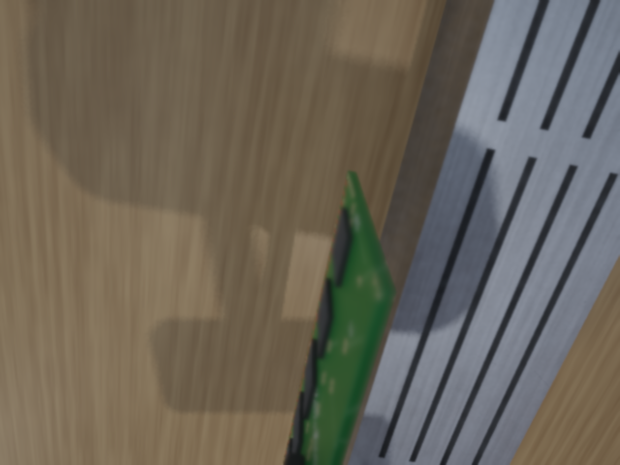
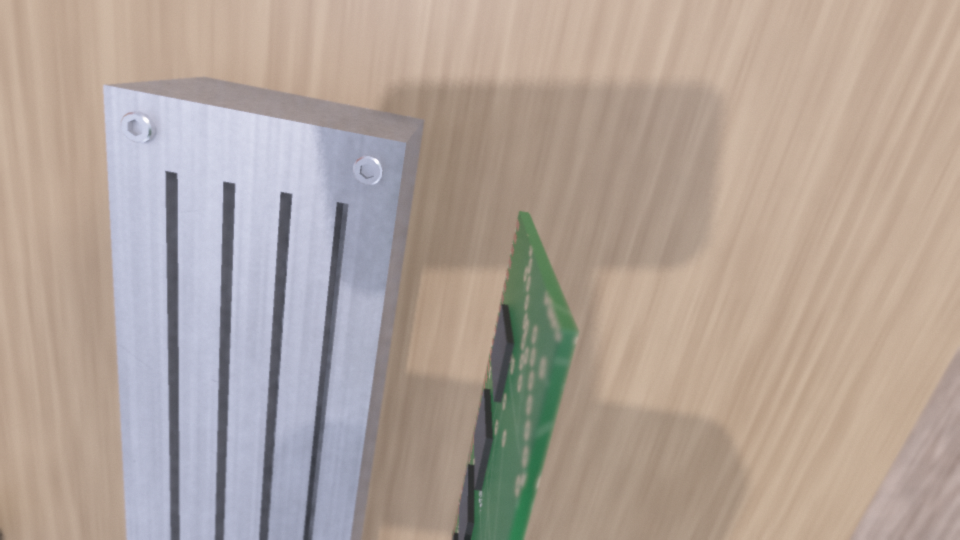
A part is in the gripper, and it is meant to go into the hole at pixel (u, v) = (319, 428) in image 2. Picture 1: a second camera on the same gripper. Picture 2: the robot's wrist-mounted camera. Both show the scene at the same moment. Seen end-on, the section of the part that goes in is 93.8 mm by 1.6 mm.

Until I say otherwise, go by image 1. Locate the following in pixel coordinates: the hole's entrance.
(427,328)
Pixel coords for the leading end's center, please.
(308,363)
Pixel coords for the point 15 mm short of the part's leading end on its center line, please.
(307,415)
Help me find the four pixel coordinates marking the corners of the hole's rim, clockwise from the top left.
(483,156), (492,158), (386,453), (379,452)
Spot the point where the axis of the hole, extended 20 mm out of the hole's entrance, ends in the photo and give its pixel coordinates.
(451,384)
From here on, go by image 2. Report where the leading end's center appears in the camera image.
(471,461)
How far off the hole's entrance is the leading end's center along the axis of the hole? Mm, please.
12 mm
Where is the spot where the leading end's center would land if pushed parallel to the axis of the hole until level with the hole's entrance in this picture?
(471,421)
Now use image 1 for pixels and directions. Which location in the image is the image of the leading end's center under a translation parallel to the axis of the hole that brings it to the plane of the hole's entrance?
(308,333)
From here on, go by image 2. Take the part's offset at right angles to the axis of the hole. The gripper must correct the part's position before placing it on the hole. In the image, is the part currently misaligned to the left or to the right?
To the right
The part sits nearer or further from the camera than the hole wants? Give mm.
Nearer, 8 mm.
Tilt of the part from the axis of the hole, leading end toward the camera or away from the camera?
Away
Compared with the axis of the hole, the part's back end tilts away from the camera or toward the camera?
Toward
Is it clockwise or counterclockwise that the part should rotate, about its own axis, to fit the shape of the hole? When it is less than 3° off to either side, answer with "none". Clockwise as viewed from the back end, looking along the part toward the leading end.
none
